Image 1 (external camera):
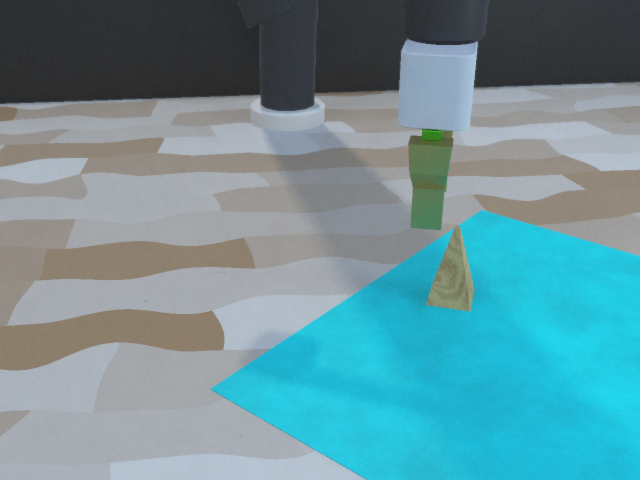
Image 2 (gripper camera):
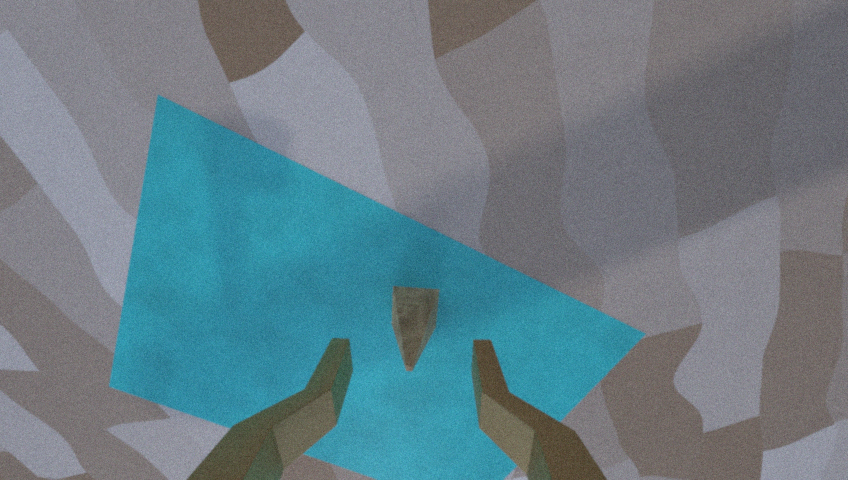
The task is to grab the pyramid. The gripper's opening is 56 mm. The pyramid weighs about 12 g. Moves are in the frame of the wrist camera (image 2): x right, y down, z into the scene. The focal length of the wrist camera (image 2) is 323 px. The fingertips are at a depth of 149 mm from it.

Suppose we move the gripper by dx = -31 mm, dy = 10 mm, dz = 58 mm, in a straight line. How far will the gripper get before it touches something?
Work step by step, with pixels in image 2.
Path of the gripper's tip: [411, 355] to [367, 338]
Height above the table: 68 mm to 19 mm
After 47 mm, a finger hits the pyramid at [424, 331].
Answer: About 47 mm

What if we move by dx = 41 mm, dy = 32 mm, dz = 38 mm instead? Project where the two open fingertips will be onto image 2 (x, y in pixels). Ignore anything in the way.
[436, 386] and [533, 387]

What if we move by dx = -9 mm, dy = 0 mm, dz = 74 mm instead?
[361, 317] and [442, 317]

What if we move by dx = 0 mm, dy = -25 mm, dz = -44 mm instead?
[321, 325] and [492, 327]

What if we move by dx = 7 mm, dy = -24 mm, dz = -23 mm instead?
[356, 315] and [499, 316]

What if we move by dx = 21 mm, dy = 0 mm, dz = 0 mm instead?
[396, 355] and [518, 356]

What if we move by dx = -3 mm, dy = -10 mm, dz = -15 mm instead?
[335, 344] and [469, 346]

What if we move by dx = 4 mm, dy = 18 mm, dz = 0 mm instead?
[360, 394] and [481, 396]

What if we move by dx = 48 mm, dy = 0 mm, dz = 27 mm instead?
[448, 337] and [552, 338]
